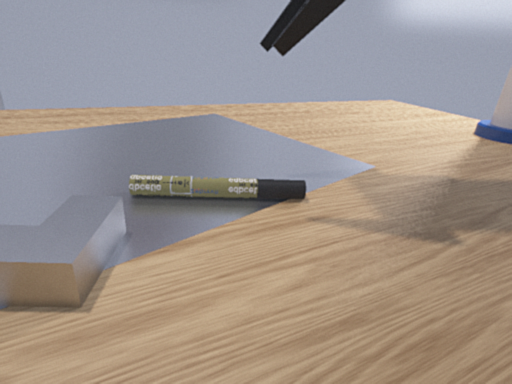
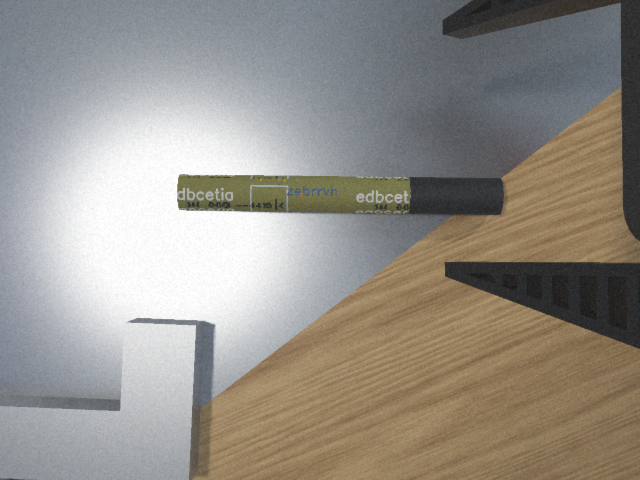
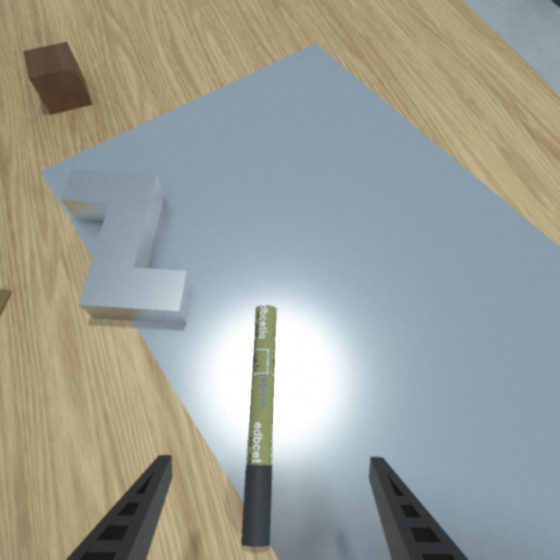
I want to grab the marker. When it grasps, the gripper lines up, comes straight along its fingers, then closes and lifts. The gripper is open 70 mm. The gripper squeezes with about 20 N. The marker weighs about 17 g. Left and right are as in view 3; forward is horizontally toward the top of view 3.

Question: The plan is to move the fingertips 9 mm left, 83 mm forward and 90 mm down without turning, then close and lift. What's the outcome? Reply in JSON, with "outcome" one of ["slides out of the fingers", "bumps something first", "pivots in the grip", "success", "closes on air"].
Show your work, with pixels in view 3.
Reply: Open fingertips: (205, 327) and (312, 329)
Their height above the table: 24 mm
Way in: clear.
Between the pads: nothing. They close 6 mm short of it.
Answer: {"outcome": "closes on air"}

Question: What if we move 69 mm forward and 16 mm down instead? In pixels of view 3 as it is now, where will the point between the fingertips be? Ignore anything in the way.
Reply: (272, 304)

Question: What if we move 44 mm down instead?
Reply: (271, 468)
